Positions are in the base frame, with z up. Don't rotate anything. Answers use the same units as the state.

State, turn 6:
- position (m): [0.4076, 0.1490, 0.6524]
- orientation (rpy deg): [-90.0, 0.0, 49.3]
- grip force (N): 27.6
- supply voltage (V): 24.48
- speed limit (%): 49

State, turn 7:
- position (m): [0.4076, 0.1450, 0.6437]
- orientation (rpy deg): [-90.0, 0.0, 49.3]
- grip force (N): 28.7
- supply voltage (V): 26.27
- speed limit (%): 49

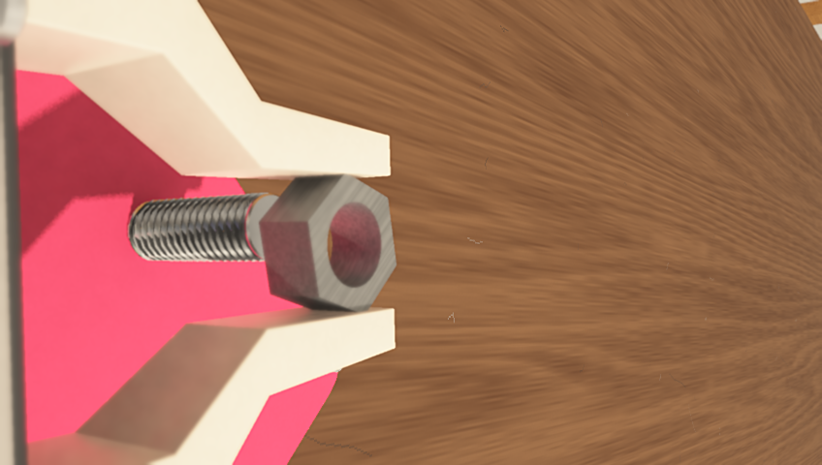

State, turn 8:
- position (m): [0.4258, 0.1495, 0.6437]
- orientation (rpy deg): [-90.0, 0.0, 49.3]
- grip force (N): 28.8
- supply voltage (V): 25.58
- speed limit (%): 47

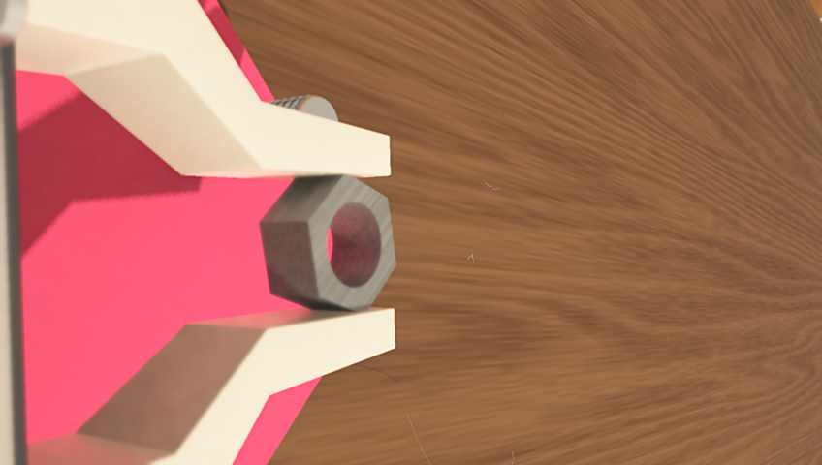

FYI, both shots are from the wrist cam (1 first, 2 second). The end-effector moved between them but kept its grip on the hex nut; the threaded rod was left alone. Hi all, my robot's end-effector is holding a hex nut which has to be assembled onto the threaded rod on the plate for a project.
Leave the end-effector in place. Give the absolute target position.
[0.4258, 0.1495, 0.6437]
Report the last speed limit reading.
47%
